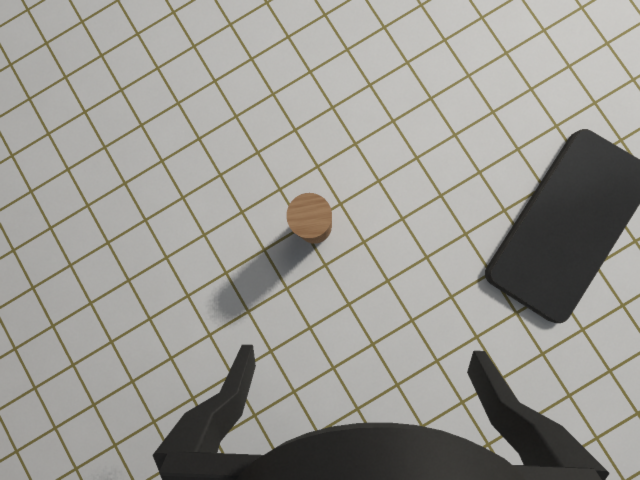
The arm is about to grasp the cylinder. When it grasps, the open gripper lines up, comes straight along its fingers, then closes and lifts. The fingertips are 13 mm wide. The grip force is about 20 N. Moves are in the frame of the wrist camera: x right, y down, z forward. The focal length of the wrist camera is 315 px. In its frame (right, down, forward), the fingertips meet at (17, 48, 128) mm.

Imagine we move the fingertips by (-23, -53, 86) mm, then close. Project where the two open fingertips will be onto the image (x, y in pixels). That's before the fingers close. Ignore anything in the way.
(246, 232) and (374, 233)

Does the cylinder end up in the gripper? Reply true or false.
true

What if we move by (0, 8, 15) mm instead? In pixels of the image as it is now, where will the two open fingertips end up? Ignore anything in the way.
(261, 360) and (453, 366)

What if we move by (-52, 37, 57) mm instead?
(187, 383) and (334, 387)
